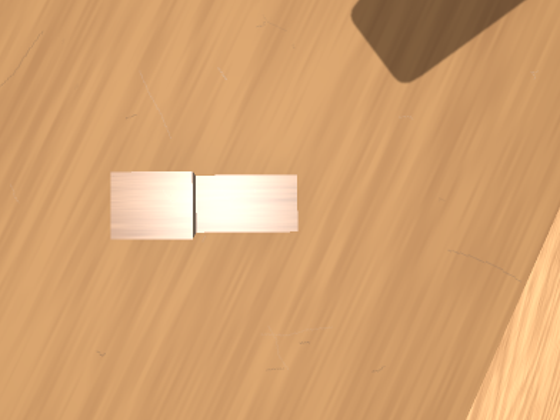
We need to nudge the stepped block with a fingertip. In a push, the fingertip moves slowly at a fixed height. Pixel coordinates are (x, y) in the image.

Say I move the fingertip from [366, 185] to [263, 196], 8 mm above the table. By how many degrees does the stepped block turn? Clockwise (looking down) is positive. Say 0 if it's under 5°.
0
